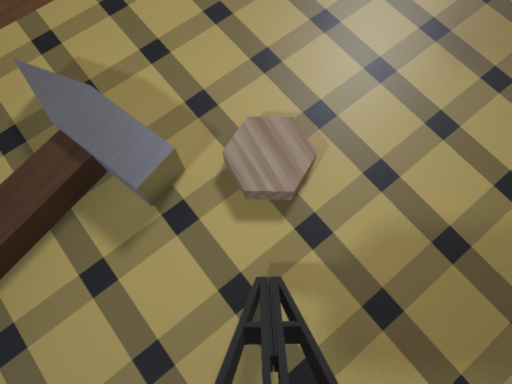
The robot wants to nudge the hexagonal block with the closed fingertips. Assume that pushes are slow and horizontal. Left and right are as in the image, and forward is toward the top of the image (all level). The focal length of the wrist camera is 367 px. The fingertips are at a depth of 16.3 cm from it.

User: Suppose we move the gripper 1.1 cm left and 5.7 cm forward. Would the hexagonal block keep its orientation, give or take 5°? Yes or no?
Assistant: No

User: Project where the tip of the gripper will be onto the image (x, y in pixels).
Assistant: (244, 165)
